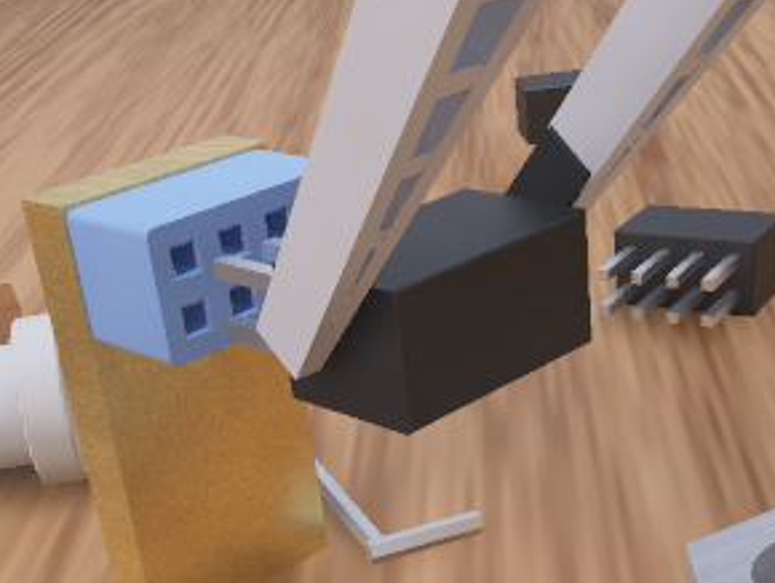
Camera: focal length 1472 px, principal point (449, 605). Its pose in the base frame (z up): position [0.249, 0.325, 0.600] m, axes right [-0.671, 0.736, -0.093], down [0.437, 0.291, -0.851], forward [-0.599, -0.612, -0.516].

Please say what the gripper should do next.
It's lined up and straight, so push it straight in.
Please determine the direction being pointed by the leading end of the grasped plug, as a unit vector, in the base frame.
[-0.03, -1.00, 0.00]
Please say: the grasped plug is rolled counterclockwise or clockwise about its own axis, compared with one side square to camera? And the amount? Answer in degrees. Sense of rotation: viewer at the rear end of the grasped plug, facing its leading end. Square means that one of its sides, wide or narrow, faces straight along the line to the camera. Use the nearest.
27 deg counterclockwise
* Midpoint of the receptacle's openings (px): (261, 262)
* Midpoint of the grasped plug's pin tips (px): (297, 269)
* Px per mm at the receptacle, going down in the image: 7.5
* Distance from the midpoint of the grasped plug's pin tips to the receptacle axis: 0.3 mm
